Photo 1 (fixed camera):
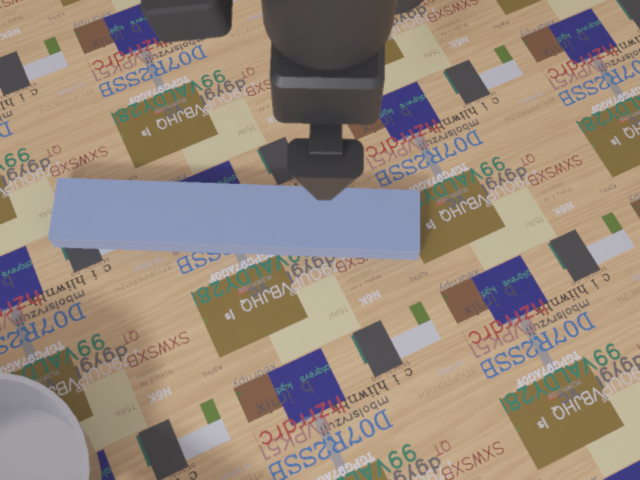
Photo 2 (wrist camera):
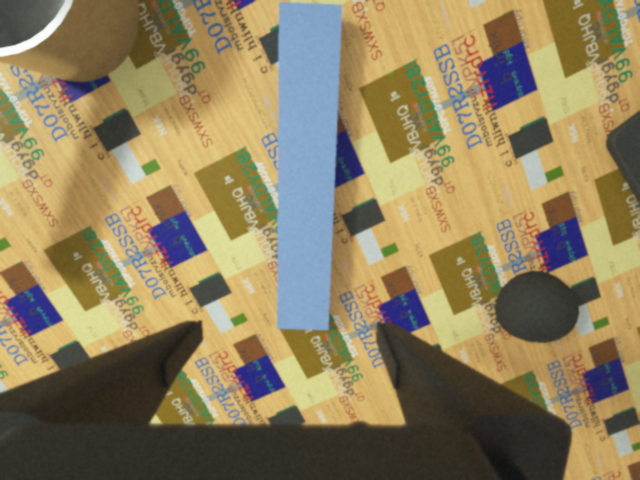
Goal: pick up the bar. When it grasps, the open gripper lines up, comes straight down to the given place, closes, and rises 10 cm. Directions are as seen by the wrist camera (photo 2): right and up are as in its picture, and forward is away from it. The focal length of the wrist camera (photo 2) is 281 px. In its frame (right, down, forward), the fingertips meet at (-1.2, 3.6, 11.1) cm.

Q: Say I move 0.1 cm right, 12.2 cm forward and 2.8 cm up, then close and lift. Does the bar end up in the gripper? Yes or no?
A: Yes
